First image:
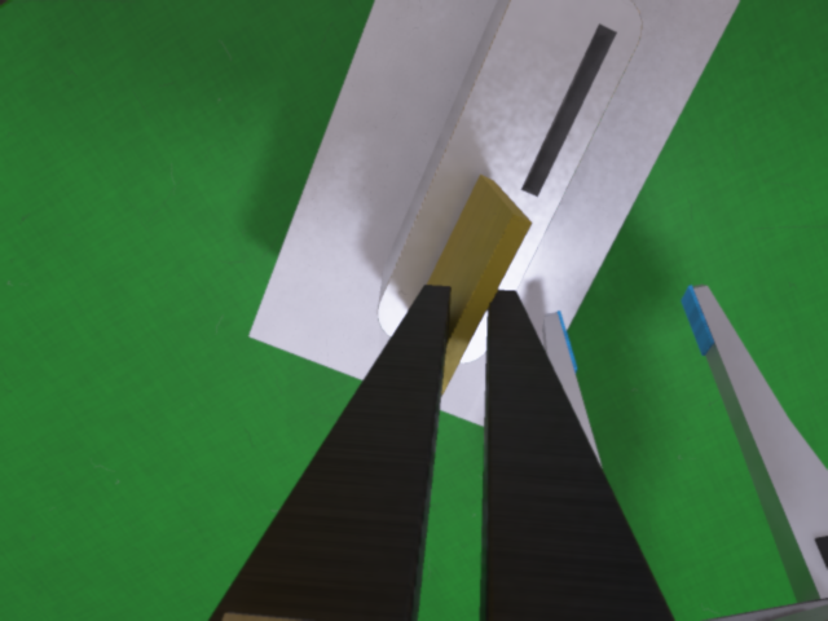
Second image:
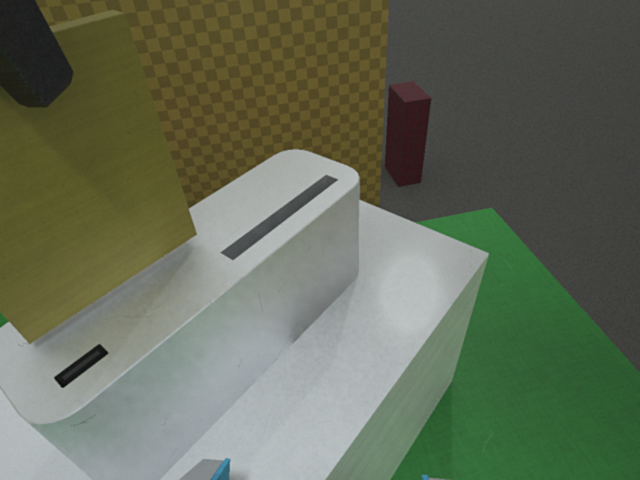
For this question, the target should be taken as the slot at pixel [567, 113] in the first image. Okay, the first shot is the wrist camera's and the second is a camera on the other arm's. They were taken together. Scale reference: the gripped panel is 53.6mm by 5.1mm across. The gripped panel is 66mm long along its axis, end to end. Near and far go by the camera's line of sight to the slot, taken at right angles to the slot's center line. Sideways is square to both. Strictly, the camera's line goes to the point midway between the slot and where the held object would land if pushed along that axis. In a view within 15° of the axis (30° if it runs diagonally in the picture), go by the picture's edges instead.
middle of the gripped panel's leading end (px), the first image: [450, 251]
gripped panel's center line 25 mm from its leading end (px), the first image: [457, 272]
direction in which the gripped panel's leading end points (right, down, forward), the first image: [-0.04, -0.32, 0.95]
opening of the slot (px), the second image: [284, 212]
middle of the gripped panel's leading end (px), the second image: [118, 279]
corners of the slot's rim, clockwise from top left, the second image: [219, 252], [326, 174], [338, 179], [233, 260]
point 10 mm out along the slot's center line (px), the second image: [281, 189]
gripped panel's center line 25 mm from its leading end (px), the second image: [82, 213]
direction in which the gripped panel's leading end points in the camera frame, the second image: [0.04, 0.73, 0.68]
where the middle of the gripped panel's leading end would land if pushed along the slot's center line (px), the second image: [122, 285]
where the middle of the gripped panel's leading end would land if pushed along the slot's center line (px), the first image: [450, 249]
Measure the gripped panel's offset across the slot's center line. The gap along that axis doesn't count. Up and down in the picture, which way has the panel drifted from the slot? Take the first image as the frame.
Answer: Down
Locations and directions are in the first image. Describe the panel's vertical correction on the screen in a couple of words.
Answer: Move it up
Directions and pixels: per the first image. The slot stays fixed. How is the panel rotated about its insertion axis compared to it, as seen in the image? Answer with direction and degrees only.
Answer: clockwise 2 degrees
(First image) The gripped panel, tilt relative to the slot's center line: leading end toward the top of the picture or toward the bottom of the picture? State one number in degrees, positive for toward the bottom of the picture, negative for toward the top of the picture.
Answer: -1
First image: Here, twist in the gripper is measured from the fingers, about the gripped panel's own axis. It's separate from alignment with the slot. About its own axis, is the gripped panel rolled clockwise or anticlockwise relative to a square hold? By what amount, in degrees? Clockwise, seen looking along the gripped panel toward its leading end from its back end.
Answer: 23 degrees clockwise
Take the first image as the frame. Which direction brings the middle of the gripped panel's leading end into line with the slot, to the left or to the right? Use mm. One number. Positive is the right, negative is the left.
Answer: +36
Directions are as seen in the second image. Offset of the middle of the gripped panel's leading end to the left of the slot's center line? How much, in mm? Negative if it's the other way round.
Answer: +56
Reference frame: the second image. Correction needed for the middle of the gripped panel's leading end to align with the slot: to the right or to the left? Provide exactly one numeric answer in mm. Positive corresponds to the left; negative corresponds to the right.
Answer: -56
